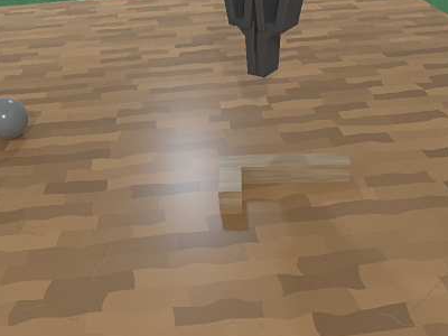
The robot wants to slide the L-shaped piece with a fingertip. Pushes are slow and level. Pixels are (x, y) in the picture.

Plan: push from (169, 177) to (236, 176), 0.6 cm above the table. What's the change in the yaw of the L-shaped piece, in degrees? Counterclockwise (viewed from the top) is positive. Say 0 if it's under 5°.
0
